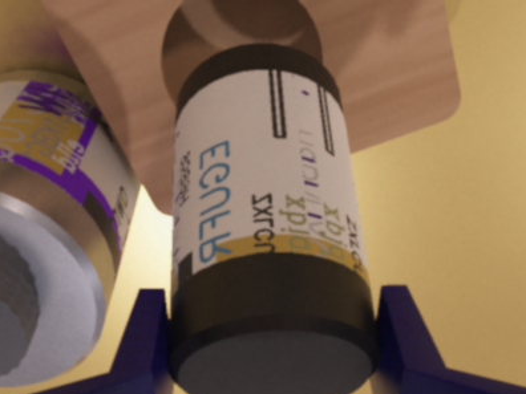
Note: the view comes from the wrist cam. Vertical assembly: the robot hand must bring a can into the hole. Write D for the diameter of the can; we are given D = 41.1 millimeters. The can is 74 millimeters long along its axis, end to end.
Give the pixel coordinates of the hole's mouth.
[241, 65]

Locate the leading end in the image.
[258, 109]

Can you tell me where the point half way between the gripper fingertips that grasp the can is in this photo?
[272, 334]

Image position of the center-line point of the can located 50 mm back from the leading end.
[268, 274]

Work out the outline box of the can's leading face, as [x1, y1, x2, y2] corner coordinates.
[184, 45, 331, 162]

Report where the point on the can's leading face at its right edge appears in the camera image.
[332, 106]

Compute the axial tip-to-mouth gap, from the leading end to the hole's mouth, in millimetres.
17.9 mm

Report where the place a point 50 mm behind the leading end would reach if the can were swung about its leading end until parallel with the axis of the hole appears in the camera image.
[263, 206]

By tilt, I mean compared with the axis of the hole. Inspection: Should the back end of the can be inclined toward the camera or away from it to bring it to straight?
The back end should be inclined 21° toward the camera.

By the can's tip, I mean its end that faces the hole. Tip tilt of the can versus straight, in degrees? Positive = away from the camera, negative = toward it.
-21°

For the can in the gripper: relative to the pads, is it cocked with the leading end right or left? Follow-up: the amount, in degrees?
Left, 1°

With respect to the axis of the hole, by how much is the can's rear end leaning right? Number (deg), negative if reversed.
+1

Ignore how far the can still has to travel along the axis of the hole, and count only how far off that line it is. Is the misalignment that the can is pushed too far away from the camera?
Yes
